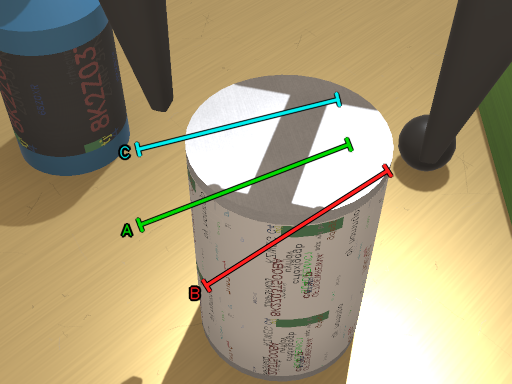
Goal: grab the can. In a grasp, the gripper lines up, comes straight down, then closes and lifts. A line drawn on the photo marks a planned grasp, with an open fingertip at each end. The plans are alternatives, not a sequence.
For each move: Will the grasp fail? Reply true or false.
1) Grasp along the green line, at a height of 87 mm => true
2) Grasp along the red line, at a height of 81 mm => false
